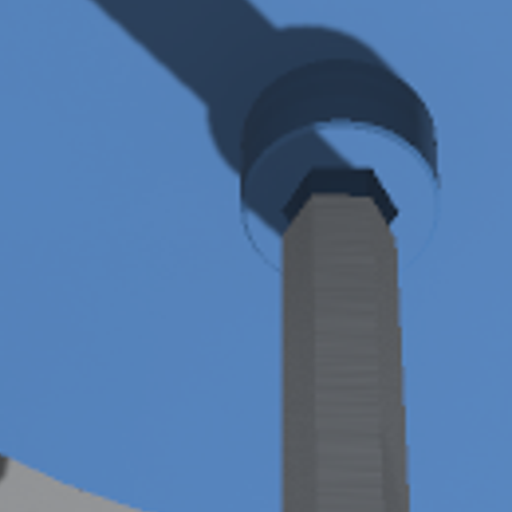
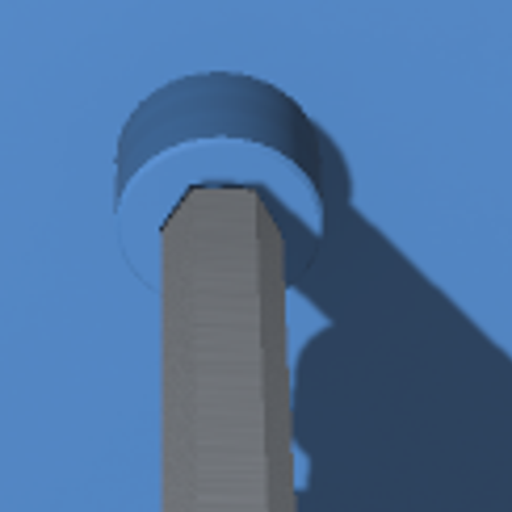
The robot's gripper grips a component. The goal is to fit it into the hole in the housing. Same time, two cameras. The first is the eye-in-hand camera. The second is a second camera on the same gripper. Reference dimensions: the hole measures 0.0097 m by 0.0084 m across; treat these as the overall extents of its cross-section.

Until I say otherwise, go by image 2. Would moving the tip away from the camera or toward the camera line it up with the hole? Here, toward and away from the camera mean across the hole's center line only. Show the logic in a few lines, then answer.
Image 2: tip at (221, 228), hole at (220, 230)
Image 1: tip at (339, 233), hole at (340, 211)
Let g be the gap along the axis, d the offset away from image 2's camera, and s the offset to the right in image 2
s ≈ 0.1 mm
In image 2 it looks -0.1 mm out along the axis: 0.61 g + 0.79 d = -0.1
In image 1 it looks 1.7 mm out along the axis: 0.6 g - 0.8 d = 1.7
Solving: g = 1.3 mm, d = -1.1 mm
Final answer: away
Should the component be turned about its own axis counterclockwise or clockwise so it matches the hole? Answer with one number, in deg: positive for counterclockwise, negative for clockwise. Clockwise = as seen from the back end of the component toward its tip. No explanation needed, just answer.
+2
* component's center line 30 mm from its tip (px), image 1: (345, 490)
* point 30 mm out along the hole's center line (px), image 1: (347, 466)
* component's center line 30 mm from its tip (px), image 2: (228, 501)
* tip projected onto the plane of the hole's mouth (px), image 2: (221, 217)
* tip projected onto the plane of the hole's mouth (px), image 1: (339, 223)
